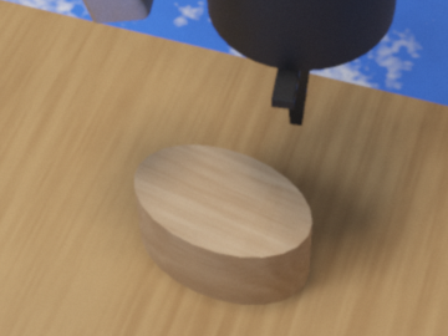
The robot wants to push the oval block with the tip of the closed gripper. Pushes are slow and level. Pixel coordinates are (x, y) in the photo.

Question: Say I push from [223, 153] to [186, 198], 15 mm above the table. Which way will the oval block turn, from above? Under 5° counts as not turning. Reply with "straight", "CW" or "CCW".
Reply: CCW
